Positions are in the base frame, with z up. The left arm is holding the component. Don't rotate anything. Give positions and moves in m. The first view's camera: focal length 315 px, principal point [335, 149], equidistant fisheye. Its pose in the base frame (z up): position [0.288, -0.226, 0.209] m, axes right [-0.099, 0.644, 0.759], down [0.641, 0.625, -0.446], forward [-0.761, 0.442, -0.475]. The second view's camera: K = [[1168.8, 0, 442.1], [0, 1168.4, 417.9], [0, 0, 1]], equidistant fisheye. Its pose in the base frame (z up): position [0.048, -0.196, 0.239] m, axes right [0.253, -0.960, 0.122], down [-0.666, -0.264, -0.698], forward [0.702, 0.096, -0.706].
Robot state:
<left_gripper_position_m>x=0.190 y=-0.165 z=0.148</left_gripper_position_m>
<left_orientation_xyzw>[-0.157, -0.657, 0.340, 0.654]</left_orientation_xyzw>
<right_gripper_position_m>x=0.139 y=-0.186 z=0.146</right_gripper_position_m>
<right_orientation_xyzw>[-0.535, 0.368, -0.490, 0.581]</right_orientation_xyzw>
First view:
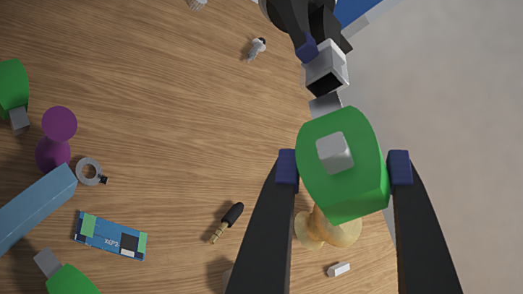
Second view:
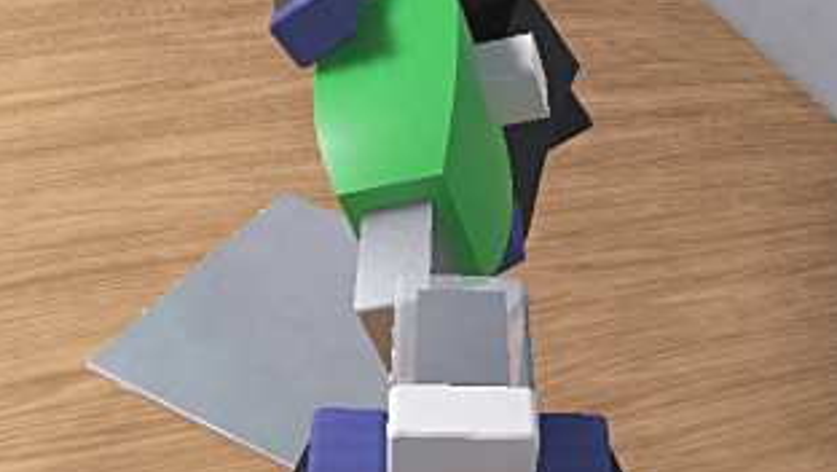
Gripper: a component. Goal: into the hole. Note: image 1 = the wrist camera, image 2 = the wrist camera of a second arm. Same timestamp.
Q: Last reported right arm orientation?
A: [-0.535, 0.368, -0.490, 0.581]
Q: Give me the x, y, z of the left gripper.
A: x=0.190 y=-0.165 z=0.148
